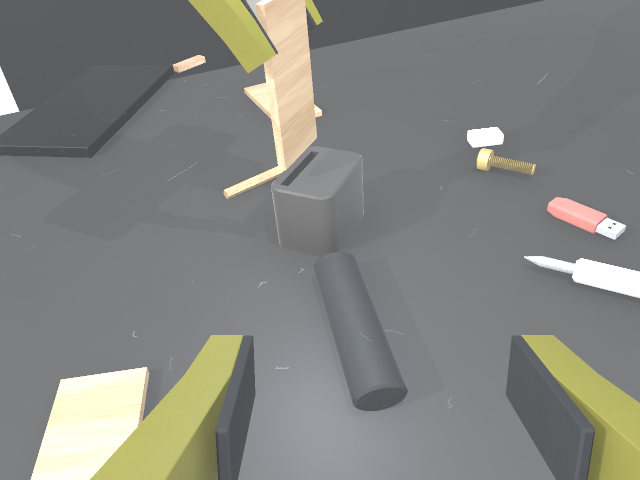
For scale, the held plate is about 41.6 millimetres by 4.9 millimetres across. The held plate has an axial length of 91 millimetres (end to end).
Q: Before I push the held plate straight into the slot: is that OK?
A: Yes. It's lined up and straight, so slide it straight in.
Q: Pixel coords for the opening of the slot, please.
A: (300, 167)
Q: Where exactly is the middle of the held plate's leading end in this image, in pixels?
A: (298, 153)
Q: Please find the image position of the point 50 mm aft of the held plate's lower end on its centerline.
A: (289, 71)
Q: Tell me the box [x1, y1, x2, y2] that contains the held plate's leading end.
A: [278, 136, 317, 170]
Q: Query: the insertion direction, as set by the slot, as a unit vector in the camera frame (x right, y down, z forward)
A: [0.07, 0.79, 0.61]
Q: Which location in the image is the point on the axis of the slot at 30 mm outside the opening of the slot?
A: (295, 122)
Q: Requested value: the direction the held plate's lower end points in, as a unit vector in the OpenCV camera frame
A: [0.08, 0.79, 0.61]
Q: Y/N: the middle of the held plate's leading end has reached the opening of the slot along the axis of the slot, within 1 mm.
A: No
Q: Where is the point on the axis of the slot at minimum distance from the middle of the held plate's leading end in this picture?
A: (298, 152)
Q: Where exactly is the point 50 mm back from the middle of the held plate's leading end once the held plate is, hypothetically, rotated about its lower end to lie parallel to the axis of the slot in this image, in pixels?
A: (289, 71)
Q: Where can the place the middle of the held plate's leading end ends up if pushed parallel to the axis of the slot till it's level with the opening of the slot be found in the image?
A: (300, 168)
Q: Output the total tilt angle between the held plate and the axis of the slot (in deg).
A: 0°
